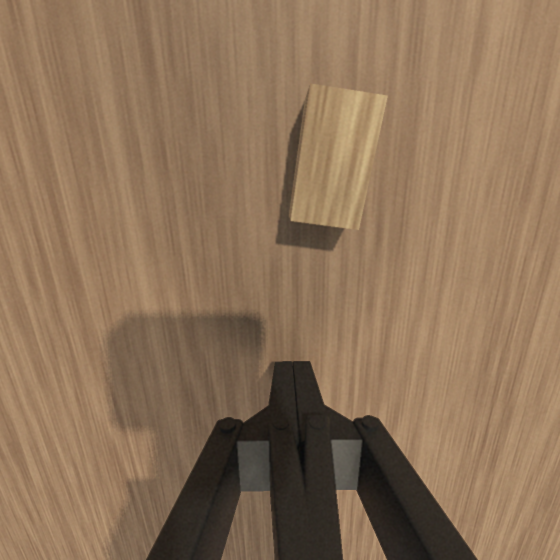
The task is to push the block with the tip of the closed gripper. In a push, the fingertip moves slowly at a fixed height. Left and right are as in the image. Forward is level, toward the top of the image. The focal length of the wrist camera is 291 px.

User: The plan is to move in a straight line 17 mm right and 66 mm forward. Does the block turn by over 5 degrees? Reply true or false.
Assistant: true
